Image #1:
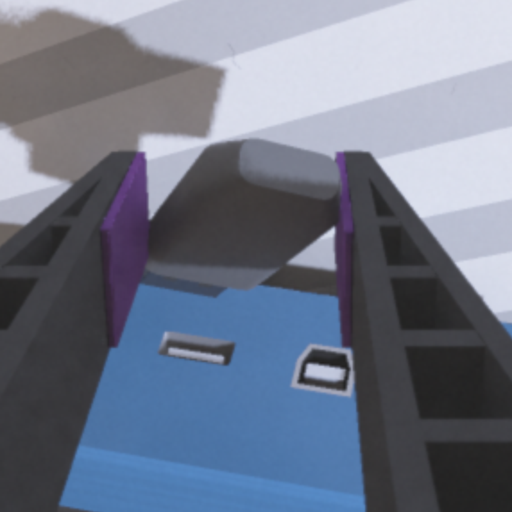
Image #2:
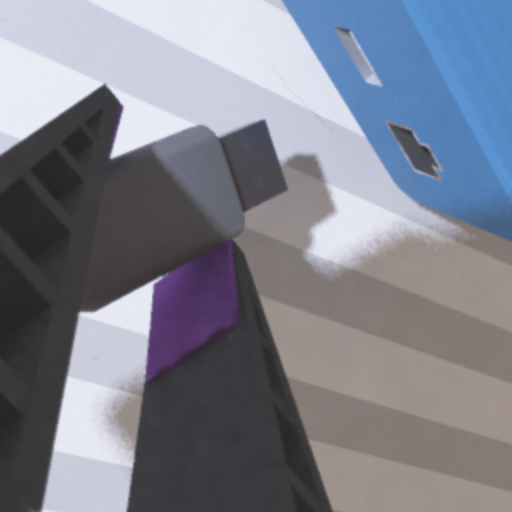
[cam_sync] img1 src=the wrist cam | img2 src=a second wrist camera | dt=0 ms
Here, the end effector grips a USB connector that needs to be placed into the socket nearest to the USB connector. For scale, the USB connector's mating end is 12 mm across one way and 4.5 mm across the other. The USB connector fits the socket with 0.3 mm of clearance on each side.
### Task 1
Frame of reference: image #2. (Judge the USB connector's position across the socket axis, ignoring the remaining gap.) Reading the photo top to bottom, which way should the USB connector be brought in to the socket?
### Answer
Toward the top
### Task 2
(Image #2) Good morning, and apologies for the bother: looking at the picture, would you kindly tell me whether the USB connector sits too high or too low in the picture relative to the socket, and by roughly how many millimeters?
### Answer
Too low, by 2.1 mm
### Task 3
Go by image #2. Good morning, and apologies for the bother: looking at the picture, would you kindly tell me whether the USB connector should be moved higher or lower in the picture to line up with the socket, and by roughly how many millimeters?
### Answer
Higher, by 2.1 mm
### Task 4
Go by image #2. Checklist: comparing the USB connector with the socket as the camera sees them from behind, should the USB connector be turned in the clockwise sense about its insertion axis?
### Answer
Yes
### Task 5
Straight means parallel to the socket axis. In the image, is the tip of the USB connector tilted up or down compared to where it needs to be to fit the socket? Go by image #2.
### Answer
down
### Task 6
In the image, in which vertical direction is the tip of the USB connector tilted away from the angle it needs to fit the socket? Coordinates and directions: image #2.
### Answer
Down
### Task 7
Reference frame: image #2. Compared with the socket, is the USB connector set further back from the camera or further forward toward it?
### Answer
Further forward
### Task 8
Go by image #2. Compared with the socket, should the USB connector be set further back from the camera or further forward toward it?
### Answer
Further back
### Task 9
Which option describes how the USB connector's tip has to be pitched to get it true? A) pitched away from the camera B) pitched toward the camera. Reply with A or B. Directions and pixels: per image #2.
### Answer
B
